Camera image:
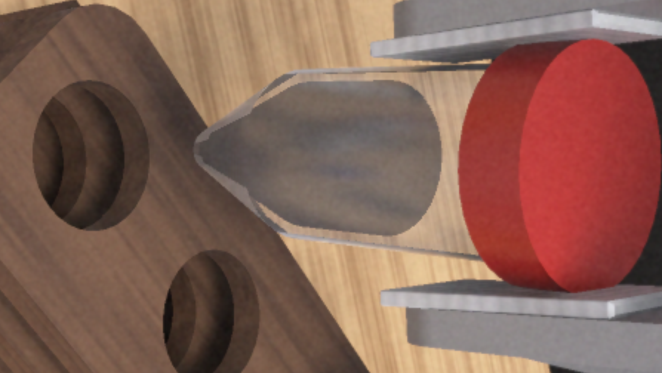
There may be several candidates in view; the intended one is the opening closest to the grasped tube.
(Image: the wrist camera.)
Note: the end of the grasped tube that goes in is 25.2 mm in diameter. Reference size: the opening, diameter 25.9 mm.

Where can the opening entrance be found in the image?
x=93, y=155

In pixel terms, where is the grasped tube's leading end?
x=208, y=149

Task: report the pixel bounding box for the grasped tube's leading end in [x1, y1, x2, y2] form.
[193, 130, 223, 168]

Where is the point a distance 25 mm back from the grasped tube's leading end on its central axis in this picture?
x=317, y=154

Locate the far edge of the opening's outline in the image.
x=149, y=151

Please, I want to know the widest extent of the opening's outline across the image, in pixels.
151

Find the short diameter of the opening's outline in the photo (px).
116

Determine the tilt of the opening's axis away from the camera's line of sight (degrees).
40

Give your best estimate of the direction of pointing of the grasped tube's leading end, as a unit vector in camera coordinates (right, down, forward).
[-0.69, 0.00, 0.73]

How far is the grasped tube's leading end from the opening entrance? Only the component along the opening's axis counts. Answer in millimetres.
22.5 mm

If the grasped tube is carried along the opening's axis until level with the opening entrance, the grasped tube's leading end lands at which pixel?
x=116, y=156

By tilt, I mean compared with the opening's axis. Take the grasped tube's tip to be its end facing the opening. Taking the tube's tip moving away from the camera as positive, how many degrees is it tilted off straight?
6°

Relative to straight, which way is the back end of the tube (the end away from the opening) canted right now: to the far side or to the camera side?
Camera side

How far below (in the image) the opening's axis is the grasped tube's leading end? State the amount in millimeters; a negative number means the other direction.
0.5

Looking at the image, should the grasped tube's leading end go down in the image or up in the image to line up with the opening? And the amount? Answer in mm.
0.5 mm up

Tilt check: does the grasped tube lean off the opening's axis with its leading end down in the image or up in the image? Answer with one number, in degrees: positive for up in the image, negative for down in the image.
4

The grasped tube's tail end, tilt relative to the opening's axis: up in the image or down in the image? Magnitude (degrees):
4 degrees down

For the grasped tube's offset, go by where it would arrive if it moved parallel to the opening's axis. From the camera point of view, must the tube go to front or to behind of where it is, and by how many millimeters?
To front, 5.0 mm
